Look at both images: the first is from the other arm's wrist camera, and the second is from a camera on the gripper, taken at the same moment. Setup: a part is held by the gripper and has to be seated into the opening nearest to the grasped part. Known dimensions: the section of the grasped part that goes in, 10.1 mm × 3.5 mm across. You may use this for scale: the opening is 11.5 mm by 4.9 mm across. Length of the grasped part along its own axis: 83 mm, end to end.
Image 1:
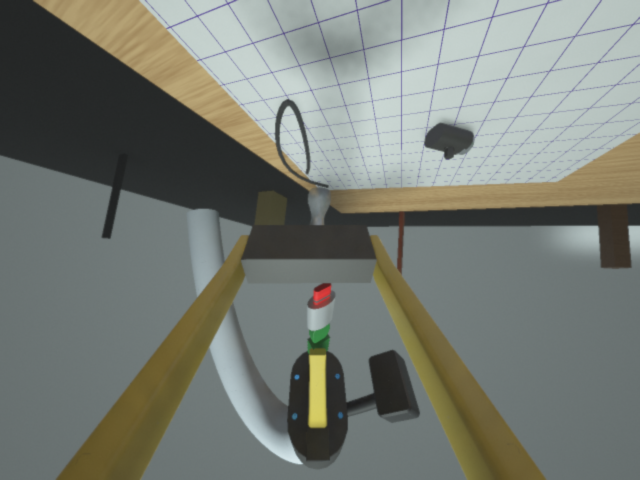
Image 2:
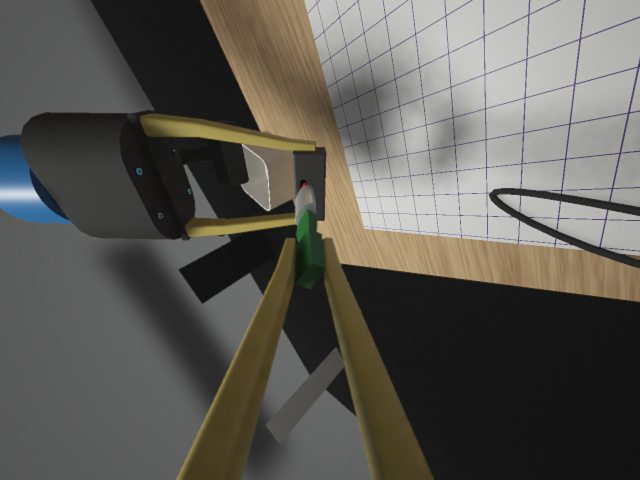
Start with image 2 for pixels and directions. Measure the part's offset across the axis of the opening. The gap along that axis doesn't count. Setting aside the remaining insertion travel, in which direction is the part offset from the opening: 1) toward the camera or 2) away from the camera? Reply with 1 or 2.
1
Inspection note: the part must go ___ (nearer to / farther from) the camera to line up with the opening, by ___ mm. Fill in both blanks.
Farther from, 3.1 mm
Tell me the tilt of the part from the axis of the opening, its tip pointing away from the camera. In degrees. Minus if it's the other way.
-1
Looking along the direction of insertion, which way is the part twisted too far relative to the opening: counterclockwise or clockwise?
clockwise
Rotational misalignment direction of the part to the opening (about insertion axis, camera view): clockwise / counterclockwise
clockwise
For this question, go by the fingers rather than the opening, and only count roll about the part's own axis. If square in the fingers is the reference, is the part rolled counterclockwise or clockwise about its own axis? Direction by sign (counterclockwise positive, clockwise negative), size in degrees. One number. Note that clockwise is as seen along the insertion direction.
-32
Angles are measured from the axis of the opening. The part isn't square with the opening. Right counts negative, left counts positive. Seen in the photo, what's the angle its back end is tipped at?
-3°
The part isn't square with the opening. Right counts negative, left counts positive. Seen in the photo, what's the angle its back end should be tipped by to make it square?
3°
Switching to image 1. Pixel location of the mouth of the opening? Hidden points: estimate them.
(316, 273)
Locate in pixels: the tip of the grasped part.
(322, 286)
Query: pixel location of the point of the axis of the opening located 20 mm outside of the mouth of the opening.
(316, 298)
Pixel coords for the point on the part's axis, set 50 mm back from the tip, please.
(319, 331)
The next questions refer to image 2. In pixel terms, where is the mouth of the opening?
(303, 187)
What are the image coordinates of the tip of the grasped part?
(303, 188)
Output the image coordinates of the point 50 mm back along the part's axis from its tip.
(307, 229)
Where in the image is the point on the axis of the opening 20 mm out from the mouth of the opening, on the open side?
(303, 199)
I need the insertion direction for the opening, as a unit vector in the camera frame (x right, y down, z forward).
[-0.05, -0.59, 0.80]
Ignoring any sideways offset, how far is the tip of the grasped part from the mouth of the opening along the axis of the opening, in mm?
10.0 mm
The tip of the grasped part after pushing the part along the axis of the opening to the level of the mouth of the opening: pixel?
(303, 183)
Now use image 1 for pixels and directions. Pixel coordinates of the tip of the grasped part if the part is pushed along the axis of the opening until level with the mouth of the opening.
(323, 273)
